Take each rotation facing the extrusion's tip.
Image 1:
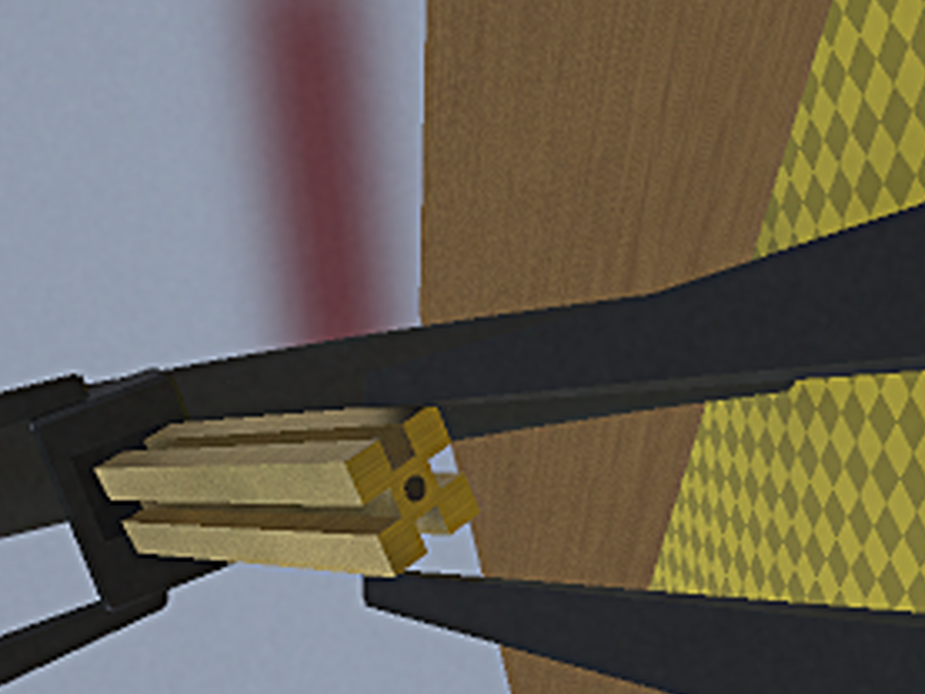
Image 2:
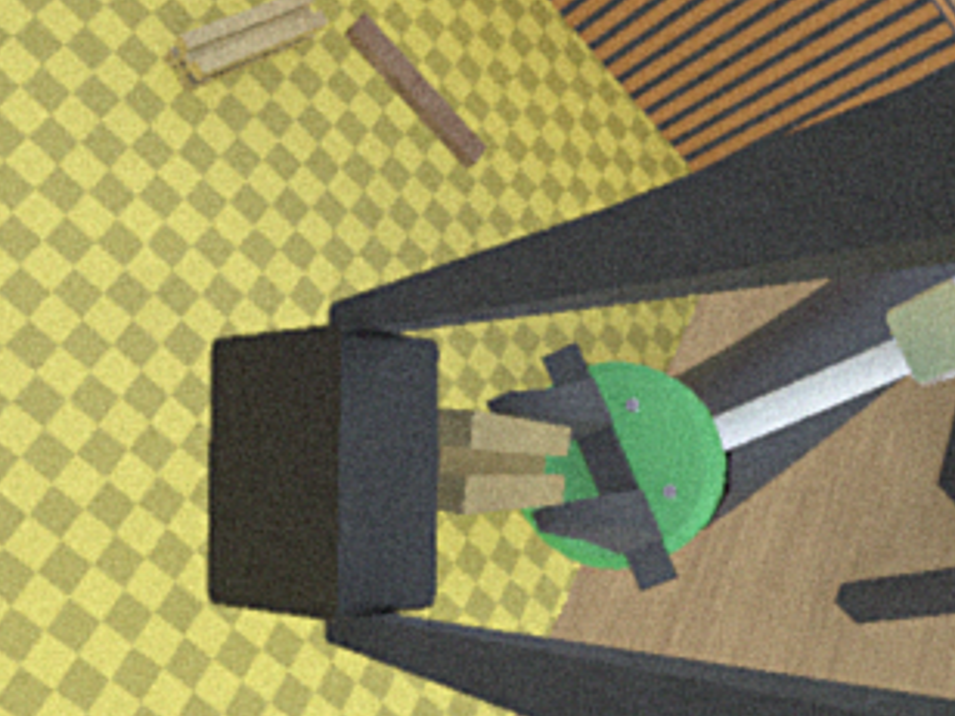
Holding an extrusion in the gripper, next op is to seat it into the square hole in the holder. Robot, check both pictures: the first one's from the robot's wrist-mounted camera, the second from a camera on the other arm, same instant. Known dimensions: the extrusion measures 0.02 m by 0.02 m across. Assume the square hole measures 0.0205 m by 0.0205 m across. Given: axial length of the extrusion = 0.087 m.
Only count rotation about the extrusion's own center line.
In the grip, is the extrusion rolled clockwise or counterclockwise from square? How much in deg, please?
Clockwise, 29 deg

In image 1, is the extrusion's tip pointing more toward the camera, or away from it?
Away
